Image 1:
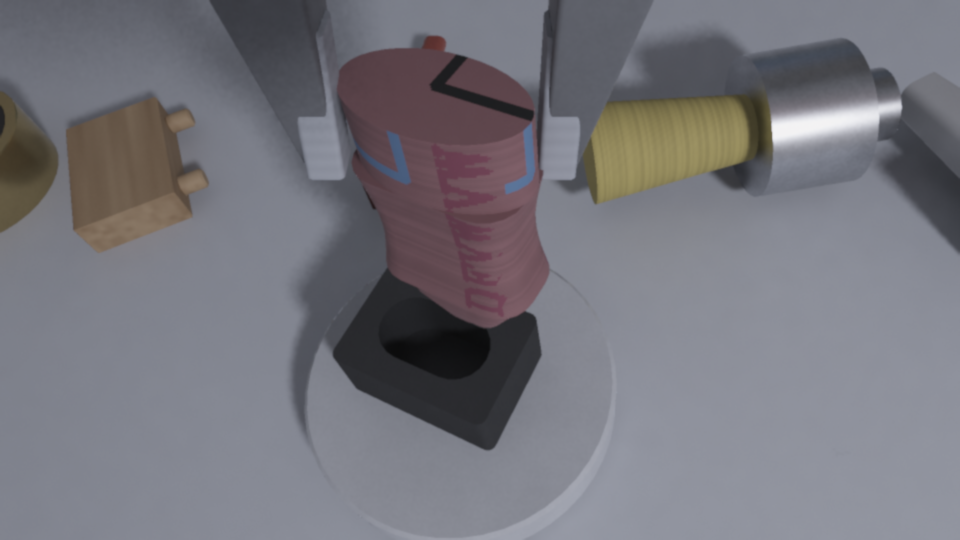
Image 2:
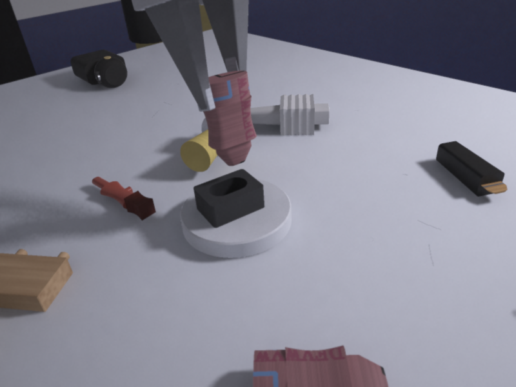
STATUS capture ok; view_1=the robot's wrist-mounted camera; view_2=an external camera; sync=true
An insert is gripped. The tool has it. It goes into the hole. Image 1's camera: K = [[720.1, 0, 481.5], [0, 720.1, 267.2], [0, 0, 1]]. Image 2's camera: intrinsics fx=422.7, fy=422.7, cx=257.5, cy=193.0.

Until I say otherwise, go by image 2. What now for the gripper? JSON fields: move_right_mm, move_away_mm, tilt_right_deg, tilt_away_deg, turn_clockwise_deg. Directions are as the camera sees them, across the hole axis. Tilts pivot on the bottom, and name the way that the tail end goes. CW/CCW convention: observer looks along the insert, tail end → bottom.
{"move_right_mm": -6.2, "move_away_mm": -7.8, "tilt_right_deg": 3, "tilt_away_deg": -4, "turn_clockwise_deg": -2}

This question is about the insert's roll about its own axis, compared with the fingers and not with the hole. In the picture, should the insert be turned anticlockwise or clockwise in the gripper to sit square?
anticlockwise

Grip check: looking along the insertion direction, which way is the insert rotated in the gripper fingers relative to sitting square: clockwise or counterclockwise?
Clockwise
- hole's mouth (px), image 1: (433, 336)
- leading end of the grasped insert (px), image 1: (475, 309)
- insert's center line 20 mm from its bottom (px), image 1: (461, 240)
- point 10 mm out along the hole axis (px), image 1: (423, 313)
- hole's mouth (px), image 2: (228, 186)
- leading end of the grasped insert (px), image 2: (236, 162)
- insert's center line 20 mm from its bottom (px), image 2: (231, 130)
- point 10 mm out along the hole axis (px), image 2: (226, 171)
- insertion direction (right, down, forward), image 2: [0.06, 0.82, 0.56]
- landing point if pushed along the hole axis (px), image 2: (237, 178)
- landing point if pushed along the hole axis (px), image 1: (483, 335)

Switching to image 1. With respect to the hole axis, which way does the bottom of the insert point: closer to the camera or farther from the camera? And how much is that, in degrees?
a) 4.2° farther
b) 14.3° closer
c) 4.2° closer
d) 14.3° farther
c

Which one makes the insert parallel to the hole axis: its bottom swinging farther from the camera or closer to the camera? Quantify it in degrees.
4.2° farther
